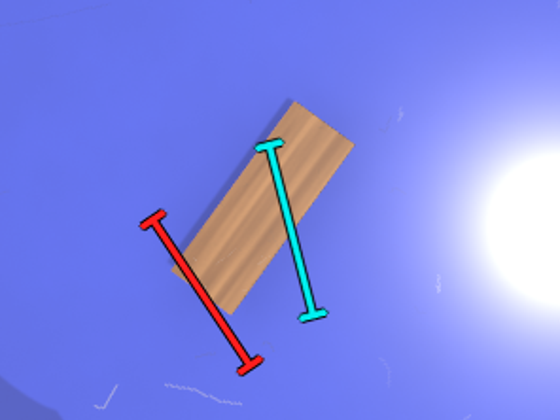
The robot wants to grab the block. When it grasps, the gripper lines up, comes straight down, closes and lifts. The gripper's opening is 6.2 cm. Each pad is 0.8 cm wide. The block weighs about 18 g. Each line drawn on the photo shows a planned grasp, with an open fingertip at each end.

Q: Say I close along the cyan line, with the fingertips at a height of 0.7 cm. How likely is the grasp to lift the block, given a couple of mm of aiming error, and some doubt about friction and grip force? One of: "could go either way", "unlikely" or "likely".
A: unlikely
